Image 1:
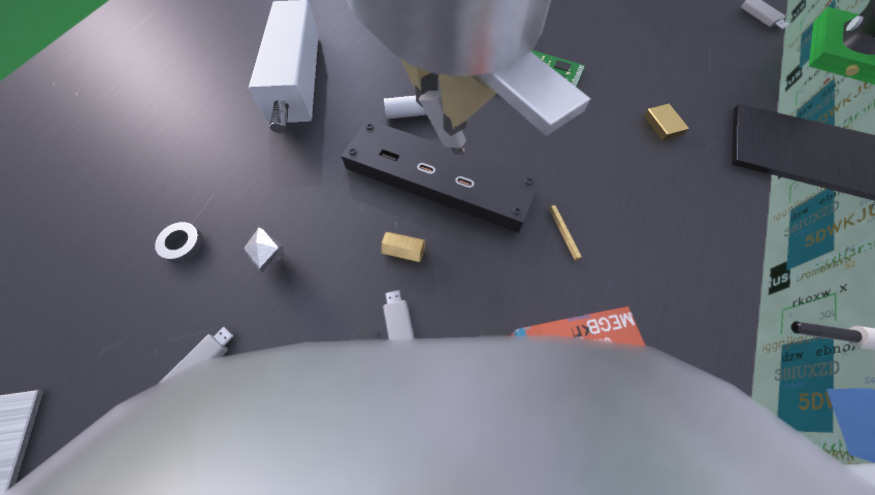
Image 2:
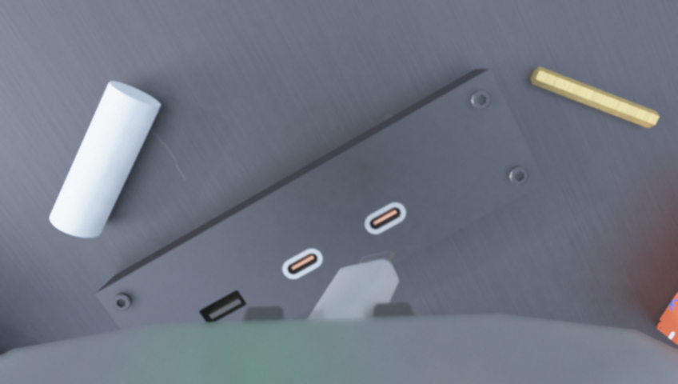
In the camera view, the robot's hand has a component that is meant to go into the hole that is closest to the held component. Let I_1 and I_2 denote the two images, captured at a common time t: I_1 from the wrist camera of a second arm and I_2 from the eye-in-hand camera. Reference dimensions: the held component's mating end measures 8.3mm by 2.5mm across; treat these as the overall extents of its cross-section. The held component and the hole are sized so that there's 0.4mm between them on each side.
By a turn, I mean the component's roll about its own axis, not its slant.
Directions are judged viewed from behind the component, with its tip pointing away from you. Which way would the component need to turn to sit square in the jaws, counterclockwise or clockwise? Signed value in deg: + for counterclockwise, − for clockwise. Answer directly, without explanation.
-26.2
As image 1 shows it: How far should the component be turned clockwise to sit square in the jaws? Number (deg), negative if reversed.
26.2
